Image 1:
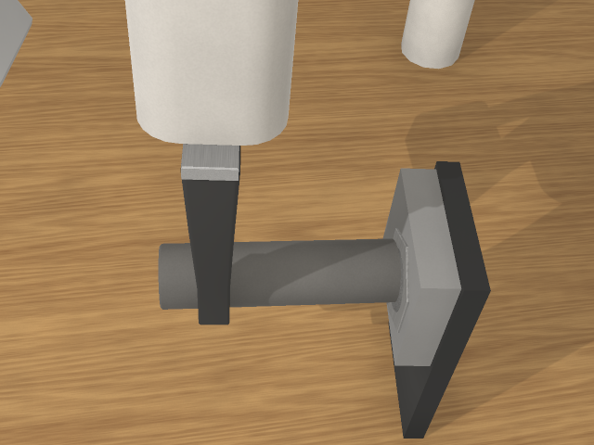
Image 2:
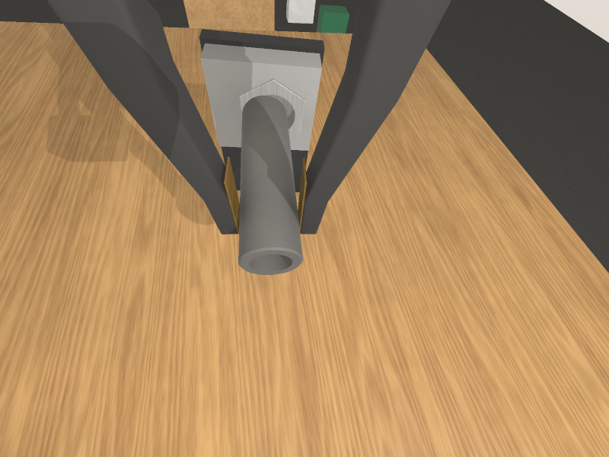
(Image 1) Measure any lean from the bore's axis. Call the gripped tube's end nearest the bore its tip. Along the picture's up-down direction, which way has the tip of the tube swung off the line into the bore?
Upward
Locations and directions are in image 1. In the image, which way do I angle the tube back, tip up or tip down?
Tip down
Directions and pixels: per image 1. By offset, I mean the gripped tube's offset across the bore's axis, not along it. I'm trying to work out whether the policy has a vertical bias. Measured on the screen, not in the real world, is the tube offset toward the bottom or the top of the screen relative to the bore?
Top
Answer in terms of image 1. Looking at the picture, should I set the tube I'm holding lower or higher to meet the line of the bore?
lower
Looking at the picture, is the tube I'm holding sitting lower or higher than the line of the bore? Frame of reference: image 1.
higher
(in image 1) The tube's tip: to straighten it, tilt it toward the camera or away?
Toward, by 2°.
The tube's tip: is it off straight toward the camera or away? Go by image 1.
Away, by 2°.
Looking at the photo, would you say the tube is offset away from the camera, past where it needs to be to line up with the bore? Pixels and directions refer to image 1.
Yes
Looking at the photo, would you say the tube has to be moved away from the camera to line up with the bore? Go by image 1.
No
